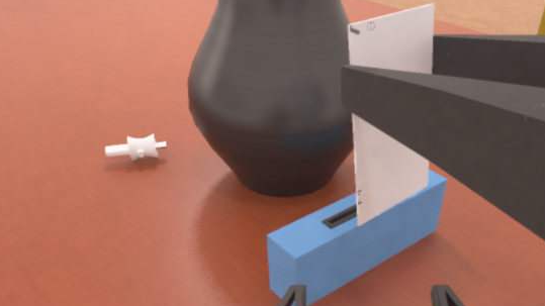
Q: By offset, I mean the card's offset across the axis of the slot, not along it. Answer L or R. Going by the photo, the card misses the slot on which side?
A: R
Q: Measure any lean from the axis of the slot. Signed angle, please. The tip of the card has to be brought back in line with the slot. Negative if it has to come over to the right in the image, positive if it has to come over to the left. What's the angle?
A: 7°
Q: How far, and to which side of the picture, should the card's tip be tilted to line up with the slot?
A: 7° to the left
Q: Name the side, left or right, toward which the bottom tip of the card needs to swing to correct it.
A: left
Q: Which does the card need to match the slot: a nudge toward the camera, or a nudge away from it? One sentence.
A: It needs a nudge away from the camera.
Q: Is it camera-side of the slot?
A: Yes.
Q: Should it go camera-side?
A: No.
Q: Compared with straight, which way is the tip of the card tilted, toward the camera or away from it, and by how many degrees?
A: Toward the camera, 7°
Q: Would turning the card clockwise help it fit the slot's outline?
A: Yes.
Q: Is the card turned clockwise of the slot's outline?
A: No.
